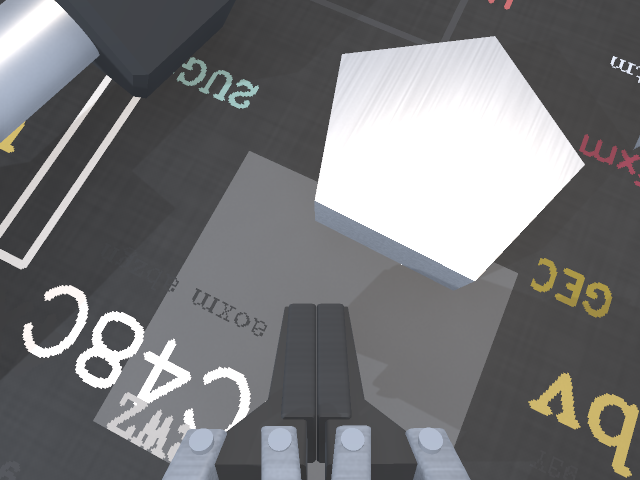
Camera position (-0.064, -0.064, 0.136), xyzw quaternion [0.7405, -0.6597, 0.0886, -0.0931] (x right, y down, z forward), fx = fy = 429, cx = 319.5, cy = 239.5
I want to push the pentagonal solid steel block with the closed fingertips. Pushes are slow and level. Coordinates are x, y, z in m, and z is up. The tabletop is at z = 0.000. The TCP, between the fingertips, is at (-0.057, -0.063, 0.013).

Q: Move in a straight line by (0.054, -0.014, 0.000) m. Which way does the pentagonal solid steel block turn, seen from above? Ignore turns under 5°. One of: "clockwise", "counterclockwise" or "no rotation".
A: clockwise

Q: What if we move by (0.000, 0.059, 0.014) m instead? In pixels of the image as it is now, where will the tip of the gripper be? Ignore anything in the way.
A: (82, 297)
